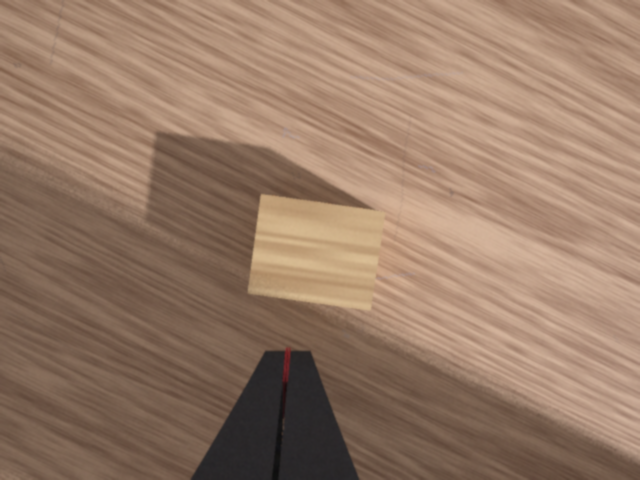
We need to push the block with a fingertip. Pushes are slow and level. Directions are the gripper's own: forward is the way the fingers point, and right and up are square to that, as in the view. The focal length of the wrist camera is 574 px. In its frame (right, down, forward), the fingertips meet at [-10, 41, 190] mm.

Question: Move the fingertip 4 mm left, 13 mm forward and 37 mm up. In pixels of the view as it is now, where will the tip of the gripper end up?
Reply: [277, 246]

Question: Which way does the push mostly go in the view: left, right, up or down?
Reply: up

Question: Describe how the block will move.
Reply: It slides, and turns clockwise by about 30° (seen from above).
